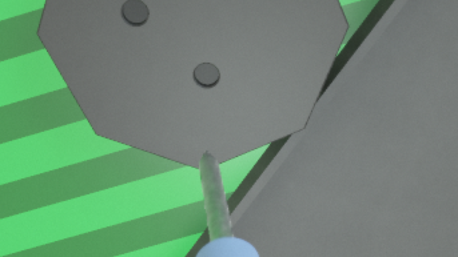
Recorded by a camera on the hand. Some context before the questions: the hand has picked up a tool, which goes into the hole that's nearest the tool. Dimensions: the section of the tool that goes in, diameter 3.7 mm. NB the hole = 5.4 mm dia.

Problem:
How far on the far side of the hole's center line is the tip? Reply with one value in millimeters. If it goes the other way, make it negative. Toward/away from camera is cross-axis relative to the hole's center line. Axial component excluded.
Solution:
+3
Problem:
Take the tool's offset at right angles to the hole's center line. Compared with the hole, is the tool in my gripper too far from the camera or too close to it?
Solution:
It's too far from the camera.
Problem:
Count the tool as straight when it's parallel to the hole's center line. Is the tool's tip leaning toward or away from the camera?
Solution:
It's leaning toward the camera.
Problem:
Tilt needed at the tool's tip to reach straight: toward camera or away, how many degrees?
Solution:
Away, 3.0°
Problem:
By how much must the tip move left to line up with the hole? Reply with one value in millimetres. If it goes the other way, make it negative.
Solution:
+2
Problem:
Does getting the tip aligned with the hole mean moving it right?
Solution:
No
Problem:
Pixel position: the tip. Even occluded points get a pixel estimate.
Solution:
(206, 151)
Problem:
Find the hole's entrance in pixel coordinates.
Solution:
(206, 75)
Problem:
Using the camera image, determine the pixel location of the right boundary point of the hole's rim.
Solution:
(218, 77)
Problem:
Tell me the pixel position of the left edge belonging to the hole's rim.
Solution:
(194, 74)
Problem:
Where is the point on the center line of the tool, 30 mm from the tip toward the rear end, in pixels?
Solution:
(222, 240)
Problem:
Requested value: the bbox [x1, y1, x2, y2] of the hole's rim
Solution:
[194, 64, 218, 87]
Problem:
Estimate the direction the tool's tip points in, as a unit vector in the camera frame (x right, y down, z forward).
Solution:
[-0.17, -0.51, 0.84]
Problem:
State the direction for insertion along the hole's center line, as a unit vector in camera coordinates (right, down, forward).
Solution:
[-0.05, -0.45, 0.89]
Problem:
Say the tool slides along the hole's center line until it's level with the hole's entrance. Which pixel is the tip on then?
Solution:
(213, 88)
